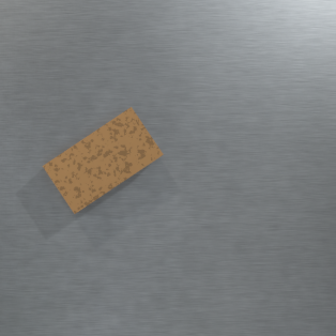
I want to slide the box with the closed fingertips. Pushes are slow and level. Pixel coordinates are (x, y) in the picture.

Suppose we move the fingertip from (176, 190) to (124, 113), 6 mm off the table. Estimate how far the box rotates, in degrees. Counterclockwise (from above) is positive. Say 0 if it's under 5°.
51
